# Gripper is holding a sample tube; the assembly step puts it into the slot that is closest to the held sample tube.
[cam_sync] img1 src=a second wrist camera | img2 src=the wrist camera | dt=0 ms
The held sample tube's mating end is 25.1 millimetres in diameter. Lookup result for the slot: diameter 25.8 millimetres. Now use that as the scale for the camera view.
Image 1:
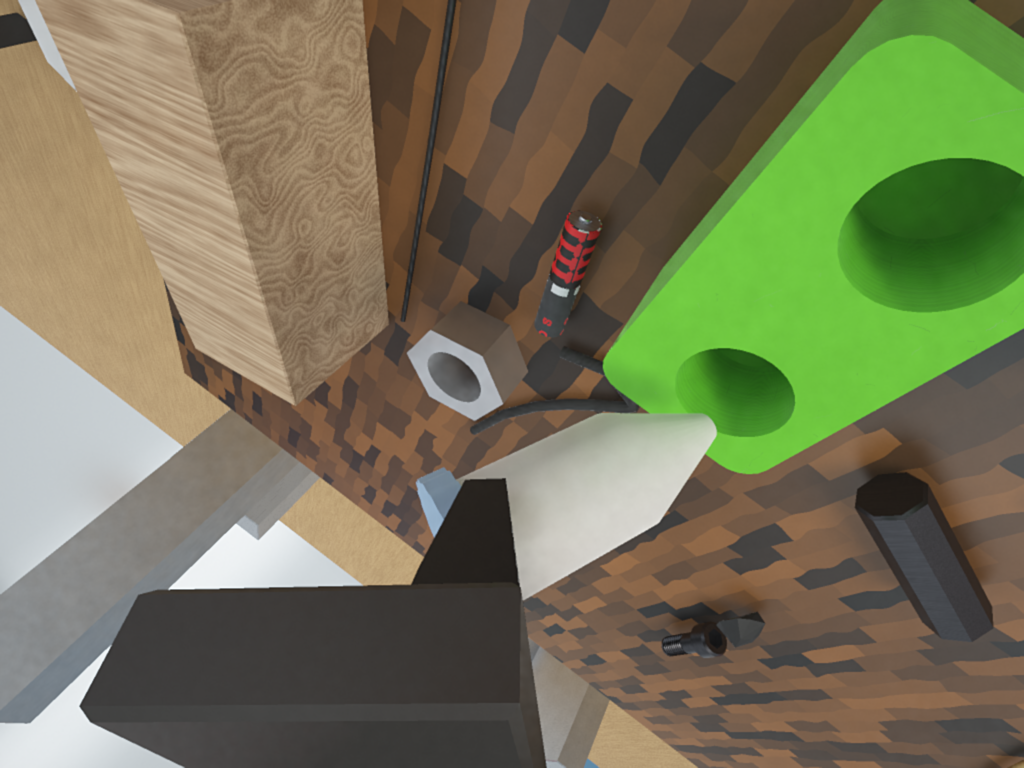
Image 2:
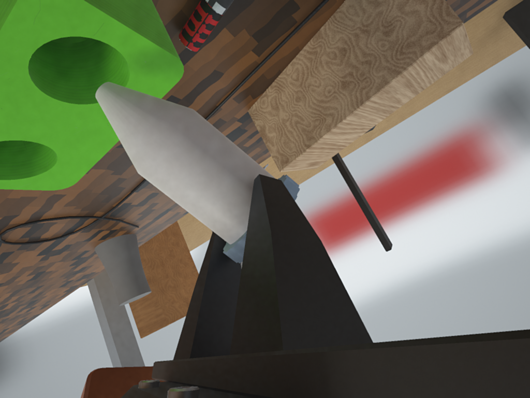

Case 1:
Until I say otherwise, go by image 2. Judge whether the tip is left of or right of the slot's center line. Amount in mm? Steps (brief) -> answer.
Tip at (104, 90), slot at (83, 74)
Gap along the axis ≈ 8.9 mm
Pushed straight in, it lands at (94, 67)
Its miss has a component of 13.3 px right
Scale that way ≈ 3.76 px/mm
Offset = 13.3 / 3.76 = 3.5 mm
Final answer: Right, 3.5 mm
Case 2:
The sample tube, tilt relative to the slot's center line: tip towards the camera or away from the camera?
Towards
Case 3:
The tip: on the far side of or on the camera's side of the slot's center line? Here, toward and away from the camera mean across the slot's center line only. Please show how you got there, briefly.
Image 2: tip at (104, 90), slot at (83, 74)
Image 1: tip at (705, 426), slot at (731, 394)
Let g be the gap along the axis, d the offset away from image 2's camera, and s the offset to the right in image 2
s ≈ 3.5 mm
In image 2 it looks 4.8 mm out along the axis: 0.71 g + 0.7 d - 0.02 s = 4.8
In image 1 it looks 8.4 mm out along the axis: 0.67 g - 0.7 d + 0.24 s = 8.4
Solving: g = 9.0 mm, d = -2.2 mm
Final answer: Camera's side
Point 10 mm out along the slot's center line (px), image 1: (720, 424)
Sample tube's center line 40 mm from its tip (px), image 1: (551, 506)
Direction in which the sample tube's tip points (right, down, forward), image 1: [0.87, -0.37, 0.33]
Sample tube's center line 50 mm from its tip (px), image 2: (238, 199)
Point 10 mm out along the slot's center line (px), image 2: (93, 101)
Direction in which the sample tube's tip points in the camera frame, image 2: [-0.76, -0.63, -0.14]
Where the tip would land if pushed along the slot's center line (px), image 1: (716, 400)
